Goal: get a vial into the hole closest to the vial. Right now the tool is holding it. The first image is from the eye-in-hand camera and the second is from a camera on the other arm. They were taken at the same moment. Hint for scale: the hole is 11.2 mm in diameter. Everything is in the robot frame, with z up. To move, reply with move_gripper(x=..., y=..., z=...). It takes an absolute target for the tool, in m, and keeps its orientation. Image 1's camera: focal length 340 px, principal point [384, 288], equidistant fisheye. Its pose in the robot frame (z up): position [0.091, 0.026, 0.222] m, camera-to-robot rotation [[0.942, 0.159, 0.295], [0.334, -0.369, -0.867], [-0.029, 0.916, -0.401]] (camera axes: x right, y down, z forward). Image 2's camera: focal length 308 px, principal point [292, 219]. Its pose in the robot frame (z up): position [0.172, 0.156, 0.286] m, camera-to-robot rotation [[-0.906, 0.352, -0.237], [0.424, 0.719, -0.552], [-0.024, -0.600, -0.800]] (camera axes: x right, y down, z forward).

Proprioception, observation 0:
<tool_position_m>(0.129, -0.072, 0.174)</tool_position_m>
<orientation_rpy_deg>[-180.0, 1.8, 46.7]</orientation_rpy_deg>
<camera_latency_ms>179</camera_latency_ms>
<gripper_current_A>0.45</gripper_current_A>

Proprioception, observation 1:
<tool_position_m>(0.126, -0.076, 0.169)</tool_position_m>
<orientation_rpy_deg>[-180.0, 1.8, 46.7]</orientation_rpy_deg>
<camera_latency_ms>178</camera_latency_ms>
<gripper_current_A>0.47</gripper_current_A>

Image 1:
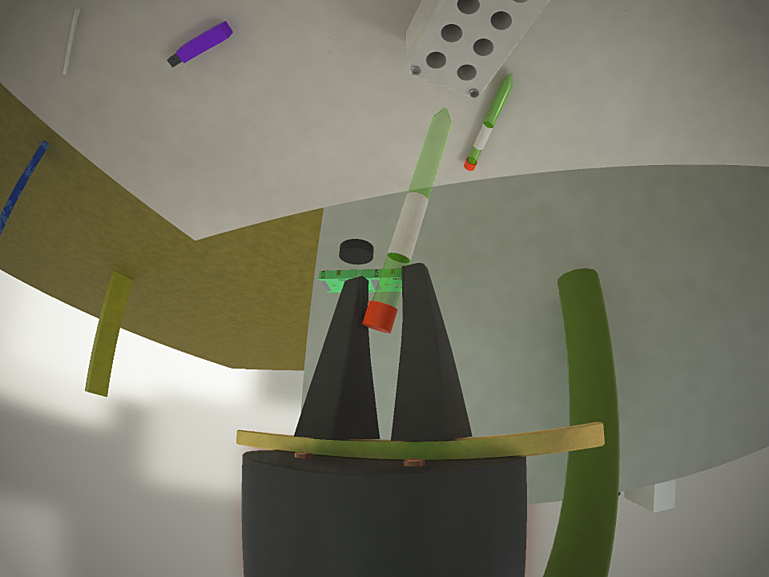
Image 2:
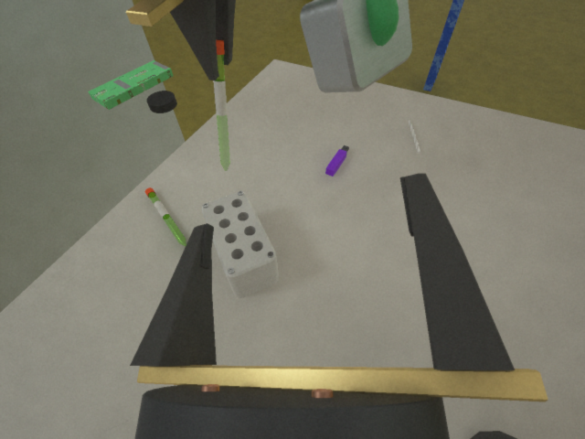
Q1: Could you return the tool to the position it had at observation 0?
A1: move_gripper(x=0.129, y=-0.072, z=0.174)
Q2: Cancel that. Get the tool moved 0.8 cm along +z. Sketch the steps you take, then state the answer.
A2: Now at (0.126, -0.076, 0.169)
Move by (0.000, 0.000, 0.008)
x: 0.126 + 0.000 = 0.126
y: -0.076 + 0.000 = -0.076
z: 0.169 + 0.008 = 0.177
Answer: move_gripper(x=0.126, y=-0.076, z=0.177)
